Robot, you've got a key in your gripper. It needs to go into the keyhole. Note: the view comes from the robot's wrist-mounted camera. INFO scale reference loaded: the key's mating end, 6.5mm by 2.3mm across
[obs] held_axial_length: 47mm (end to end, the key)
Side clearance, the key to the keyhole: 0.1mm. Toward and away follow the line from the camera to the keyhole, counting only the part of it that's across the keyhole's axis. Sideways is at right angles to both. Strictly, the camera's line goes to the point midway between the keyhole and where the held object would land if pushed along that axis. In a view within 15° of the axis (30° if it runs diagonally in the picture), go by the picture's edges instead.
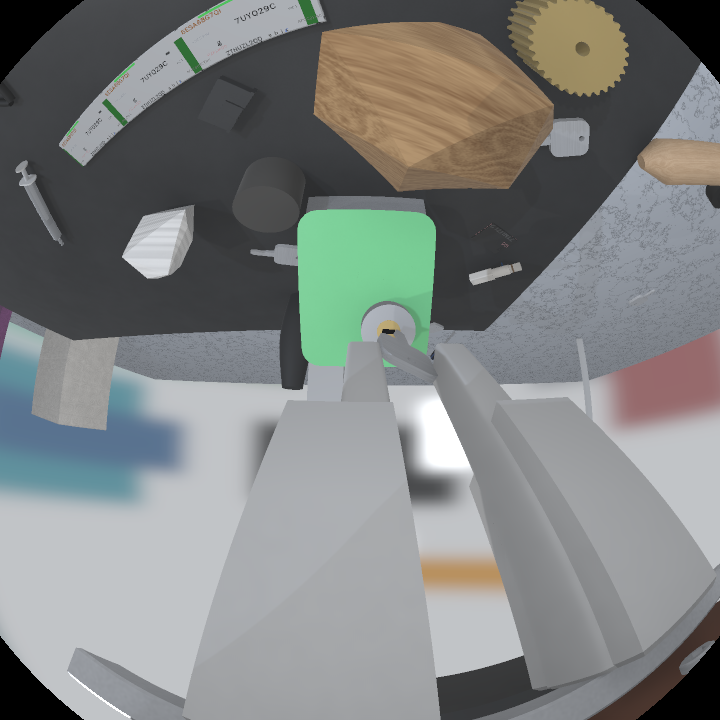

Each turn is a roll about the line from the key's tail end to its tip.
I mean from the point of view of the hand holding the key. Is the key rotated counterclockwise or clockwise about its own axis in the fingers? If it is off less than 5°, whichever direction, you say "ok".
Clockwise
